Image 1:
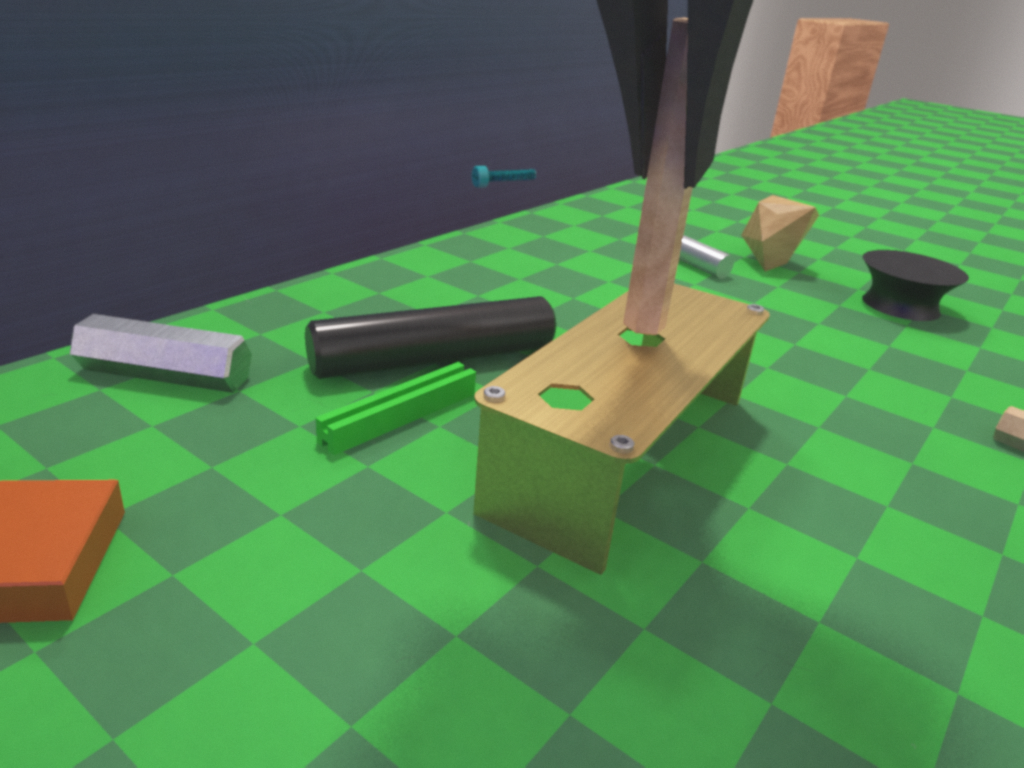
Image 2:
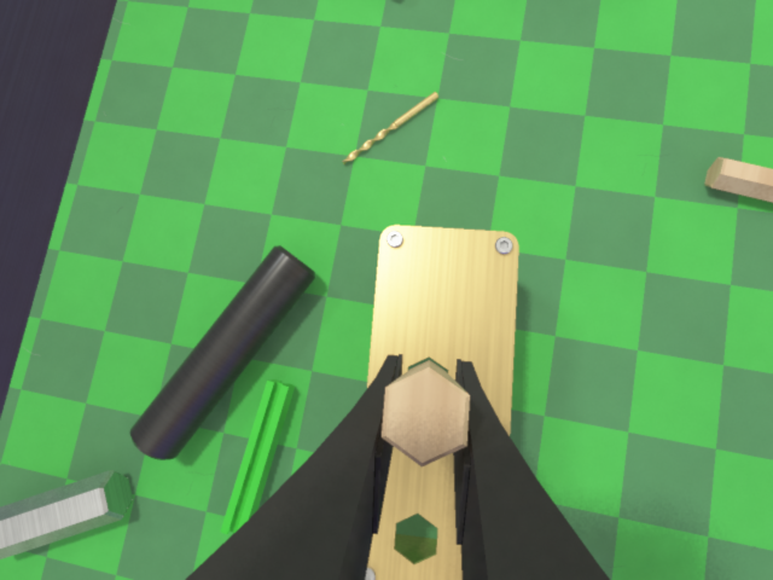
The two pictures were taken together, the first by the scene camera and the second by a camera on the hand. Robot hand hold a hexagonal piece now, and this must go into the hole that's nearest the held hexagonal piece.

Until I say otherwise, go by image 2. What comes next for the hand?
It's lined up and straight, so slide it straight in.
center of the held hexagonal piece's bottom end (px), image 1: (643, 327)
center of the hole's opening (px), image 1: (641, 336)
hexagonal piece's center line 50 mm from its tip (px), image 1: (670, 177)
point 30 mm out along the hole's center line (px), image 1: (656, 251)
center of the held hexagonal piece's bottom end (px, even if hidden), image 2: (428, 380)
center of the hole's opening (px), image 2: (427, 380)
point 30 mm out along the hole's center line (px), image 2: (426, 385)
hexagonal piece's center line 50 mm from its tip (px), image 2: (427, 392)
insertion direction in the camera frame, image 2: [0.09, 0.14, 0.99]
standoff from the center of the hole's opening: 3.6 mm
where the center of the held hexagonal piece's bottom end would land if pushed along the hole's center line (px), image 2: (428, 380)
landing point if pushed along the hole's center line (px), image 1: (642, 336)
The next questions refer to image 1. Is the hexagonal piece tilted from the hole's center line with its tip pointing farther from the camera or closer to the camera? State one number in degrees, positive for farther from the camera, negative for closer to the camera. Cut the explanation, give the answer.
0
